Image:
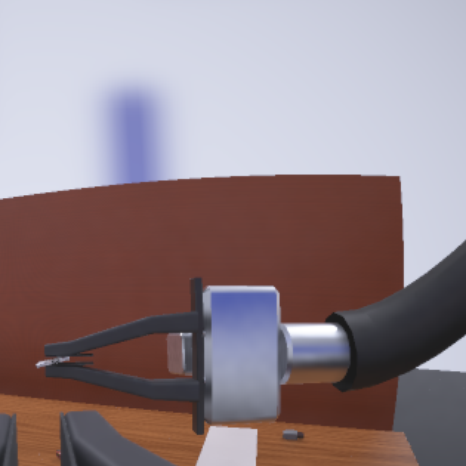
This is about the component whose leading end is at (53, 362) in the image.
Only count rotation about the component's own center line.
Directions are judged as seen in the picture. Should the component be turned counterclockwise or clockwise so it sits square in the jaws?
clockwise
